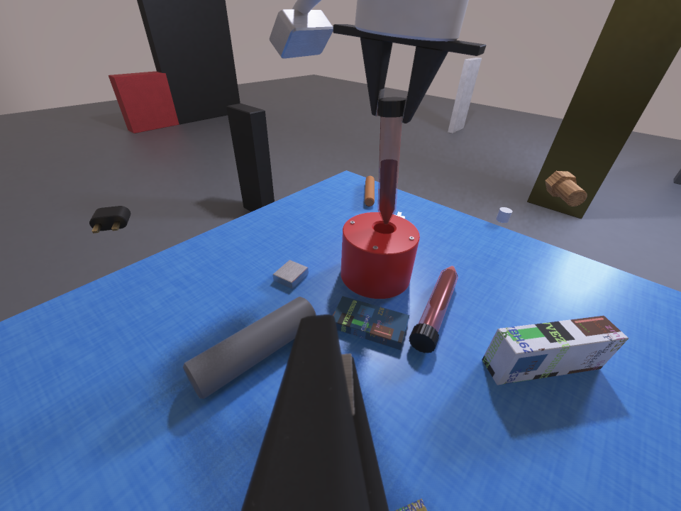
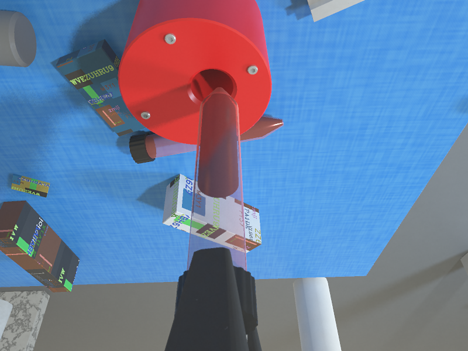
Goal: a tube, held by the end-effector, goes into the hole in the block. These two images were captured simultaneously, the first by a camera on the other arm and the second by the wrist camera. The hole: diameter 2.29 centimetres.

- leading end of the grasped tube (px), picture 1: (386, 223)
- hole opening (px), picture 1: (384, 227)
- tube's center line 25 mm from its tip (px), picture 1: (387, 202)
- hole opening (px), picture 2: (212, 89)
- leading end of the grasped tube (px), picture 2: (219, 91)
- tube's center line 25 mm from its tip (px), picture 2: (219, 119)
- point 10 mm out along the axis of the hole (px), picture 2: (211, 101)
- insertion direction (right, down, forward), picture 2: [-0.03, -0.77, 0.63]
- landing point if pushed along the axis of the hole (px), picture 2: (219, 88)
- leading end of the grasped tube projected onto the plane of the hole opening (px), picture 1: (385, 225)

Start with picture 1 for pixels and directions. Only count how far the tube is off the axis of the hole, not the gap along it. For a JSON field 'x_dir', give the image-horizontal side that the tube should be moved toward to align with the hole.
left

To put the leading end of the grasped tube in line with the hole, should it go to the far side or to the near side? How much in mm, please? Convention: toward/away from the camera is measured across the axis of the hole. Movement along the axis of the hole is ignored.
4 mm to the near side

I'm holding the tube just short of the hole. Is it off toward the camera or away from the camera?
It's off away from the camera.

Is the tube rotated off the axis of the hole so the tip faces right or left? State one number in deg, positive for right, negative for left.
5

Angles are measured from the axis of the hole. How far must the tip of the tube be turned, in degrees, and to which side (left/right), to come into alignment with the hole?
5 degrees, left

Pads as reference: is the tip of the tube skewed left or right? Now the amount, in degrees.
9 deg right

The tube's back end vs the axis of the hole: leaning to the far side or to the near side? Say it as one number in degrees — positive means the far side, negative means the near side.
2

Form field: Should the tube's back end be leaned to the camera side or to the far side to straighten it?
The back end should be leaned 2° to the camera side.

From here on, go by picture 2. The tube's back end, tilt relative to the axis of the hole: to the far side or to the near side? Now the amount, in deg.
5 deg to the near side

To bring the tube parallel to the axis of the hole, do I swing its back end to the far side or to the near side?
far side
